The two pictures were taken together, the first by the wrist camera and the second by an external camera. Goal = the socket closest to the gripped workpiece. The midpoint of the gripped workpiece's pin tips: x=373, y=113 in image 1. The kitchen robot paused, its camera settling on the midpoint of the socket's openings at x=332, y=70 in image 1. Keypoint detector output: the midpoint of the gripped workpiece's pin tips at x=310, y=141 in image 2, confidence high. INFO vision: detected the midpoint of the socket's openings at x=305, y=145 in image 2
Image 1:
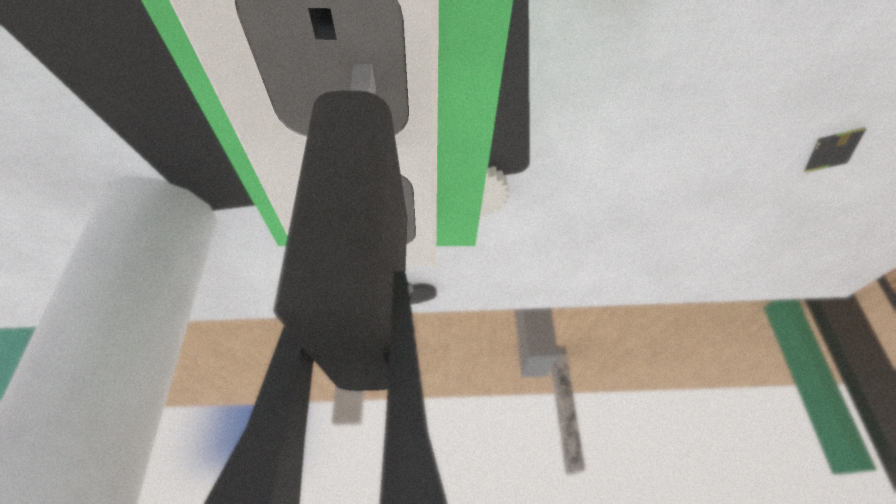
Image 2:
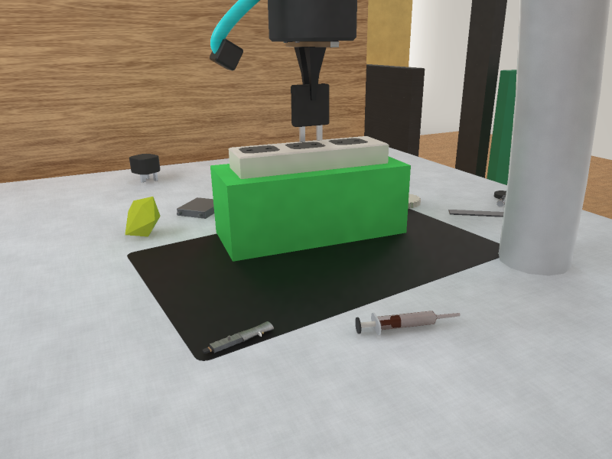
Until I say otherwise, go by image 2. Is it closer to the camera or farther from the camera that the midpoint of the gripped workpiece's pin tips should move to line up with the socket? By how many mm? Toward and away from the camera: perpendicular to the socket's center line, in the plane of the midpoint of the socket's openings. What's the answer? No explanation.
closer, 11.4 mm
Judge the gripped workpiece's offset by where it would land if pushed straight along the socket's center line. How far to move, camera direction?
11.4 mm toward the camera.
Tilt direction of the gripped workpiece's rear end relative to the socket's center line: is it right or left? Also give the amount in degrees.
0 degrees
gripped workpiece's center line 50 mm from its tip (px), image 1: x=356, y=289
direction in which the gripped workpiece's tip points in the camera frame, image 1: [-0.03, -0.86, 0.51]
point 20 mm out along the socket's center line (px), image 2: x=304, y=127
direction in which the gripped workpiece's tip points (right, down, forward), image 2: [0.01, 0.93, 0.37]
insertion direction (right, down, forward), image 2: [0.01, 0.93, 0.37]
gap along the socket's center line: 2.6 mm
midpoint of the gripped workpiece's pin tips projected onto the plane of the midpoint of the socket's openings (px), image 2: x=310, y=143
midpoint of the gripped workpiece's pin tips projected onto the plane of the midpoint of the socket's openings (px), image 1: x=373, y=106
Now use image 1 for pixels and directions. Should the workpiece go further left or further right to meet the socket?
left
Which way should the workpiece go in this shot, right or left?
It should go left.
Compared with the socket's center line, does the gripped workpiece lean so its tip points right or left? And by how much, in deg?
0 degrees
